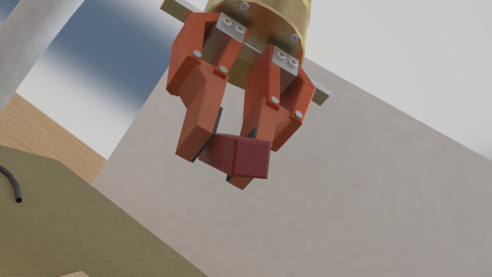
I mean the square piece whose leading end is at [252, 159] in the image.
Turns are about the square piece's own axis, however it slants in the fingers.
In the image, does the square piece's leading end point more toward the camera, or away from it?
toward
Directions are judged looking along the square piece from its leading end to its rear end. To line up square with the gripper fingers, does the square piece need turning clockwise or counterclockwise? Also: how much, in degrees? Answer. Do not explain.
clockwise, 22.9 degrees
